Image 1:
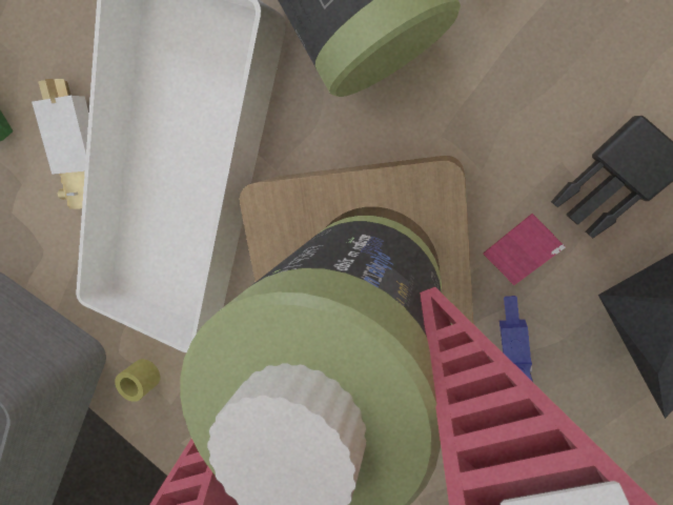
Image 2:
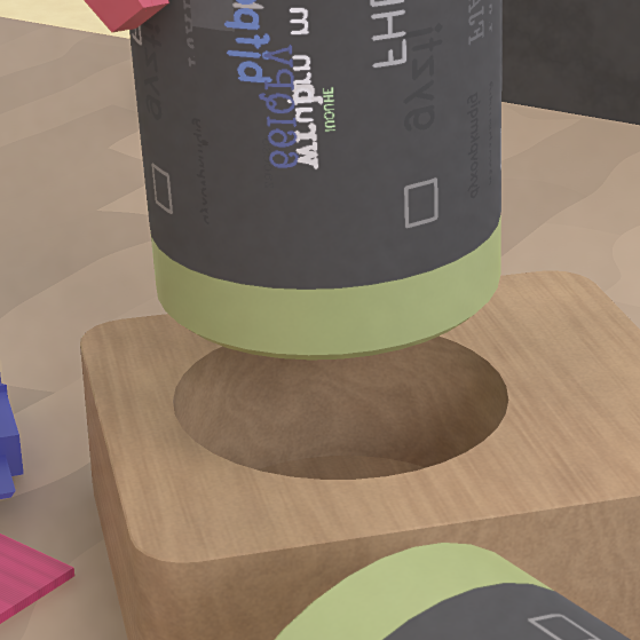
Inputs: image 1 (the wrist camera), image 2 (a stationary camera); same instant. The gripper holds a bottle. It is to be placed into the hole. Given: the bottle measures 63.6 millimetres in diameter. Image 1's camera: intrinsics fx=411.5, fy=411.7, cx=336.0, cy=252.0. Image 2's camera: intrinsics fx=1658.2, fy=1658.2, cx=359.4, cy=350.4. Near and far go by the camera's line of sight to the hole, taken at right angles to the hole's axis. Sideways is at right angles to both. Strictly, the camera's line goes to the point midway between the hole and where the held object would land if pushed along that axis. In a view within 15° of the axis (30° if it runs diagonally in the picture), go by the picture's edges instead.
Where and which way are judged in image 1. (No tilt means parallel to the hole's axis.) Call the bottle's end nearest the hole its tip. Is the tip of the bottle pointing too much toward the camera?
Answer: No
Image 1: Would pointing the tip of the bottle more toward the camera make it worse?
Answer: No
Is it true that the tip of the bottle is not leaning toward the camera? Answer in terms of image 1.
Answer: Yes
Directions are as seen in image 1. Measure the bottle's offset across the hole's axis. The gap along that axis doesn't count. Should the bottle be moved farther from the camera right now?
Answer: Yes
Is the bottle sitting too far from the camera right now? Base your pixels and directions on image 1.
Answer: No
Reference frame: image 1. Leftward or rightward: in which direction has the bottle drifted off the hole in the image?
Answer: Rightward
